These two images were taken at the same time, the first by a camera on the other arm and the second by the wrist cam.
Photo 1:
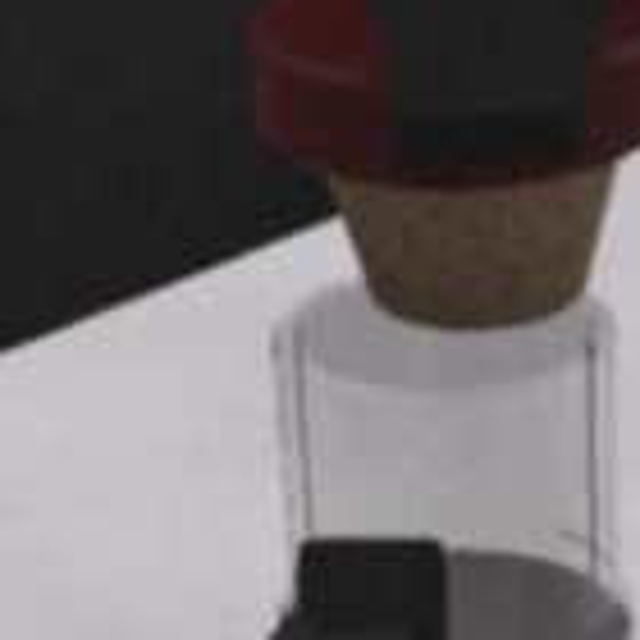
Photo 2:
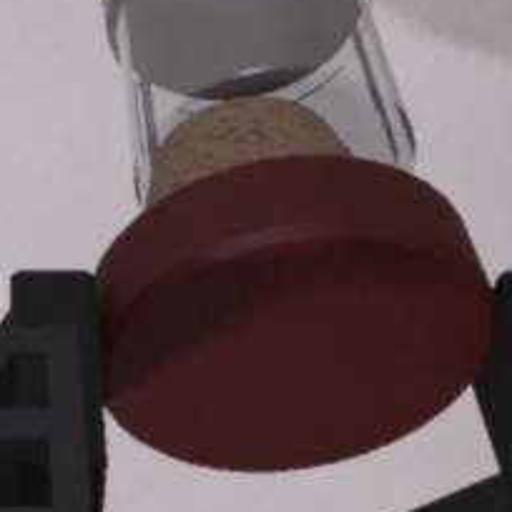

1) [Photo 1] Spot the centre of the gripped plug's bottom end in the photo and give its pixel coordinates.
(477, 282)
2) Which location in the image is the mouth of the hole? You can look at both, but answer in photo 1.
(442, 326)
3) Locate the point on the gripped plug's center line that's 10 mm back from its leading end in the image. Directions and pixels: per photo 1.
(473, 185)
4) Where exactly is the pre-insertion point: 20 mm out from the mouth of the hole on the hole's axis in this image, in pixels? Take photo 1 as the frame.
(434, 124)
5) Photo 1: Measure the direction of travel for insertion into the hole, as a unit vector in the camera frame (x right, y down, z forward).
[0.05, 0.92, 0.38]
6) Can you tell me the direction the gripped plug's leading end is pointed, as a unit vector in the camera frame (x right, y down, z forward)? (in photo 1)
[0.06, 0.90, 0.42]
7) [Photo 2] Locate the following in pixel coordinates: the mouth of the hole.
(274, 174)
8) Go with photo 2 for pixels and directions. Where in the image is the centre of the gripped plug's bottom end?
(243, 165)
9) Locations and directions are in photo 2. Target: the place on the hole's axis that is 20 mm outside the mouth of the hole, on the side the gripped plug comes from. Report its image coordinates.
(304, 308)
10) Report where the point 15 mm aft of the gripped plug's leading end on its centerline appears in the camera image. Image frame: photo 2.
(270, 267)
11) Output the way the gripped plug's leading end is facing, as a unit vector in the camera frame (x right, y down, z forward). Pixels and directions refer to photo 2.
[-0.05, -0.67, 0.74]
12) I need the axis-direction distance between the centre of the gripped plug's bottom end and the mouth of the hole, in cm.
0.25
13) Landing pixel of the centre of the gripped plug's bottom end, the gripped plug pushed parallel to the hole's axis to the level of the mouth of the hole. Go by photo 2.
(240, 150)
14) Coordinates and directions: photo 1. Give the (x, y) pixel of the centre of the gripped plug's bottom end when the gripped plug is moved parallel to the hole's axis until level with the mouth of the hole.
(478, 306)
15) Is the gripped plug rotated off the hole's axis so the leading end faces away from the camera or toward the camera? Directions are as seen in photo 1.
away
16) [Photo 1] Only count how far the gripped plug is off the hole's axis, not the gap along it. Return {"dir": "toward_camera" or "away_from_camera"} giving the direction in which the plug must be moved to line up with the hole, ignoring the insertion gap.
{"dir": "toward_camera"}
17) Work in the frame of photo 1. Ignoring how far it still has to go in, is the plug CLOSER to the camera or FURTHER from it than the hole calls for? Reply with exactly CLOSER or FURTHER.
FURTHER
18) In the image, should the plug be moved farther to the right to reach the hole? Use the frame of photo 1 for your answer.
No
